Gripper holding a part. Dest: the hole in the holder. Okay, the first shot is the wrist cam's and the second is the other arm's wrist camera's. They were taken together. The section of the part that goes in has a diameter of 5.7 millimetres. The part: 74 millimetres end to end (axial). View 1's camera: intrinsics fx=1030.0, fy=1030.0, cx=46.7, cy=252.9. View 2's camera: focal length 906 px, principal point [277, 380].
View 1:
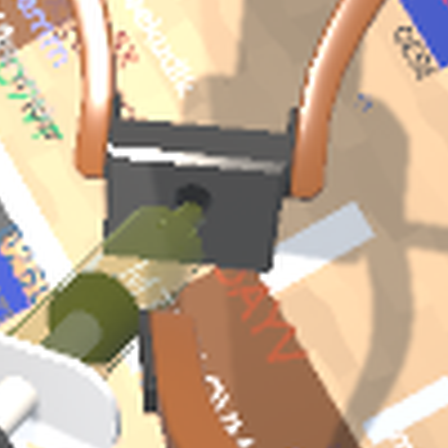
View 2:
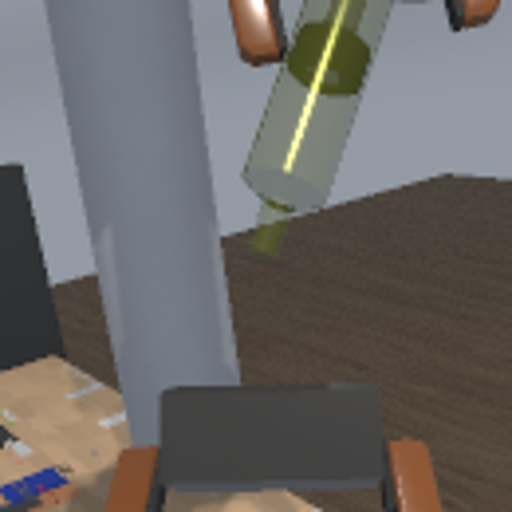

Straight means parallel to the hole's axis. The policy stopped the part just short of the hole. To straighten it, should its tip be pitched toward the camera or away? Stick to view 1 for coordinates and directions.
Its tip should be pitched away from the camera.
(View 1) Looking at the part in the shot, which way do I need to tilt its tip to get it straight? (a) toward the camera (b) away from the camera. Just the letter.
b
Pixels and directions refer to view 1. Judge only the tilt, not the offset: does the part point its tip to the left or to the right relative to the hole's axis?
right
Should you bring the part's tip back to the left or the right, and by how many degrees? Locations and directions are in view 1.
The left, 19°
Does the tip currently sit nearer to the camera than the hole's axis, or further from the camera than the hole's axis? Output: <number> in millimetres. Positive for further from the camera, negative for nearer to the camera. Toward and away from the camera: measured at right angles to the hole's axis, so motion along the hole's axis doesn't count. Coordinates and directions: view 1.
-10
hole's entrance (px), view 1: [192, 203]
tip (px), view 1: [192, 214]
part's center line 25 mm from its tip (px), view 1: [129, 279]
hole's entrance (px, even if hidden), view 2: [271, 393]
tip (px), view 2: [261, 255]
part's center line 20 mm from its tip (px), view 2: [297, 149]
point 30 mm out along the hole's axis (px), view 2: [268, 229]
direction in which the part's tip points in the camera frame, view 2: [-0.31, 0.93, -0.17]
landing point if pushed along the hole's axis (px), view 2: [263, 383]
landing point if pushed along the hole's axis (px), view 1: [200, 160]
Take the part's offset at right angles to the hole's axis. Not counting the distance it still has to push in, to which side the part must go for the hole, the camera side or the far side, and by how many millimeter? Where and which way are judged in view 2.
To the far side, 10 mm.
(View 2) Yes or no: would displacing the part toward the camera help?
No
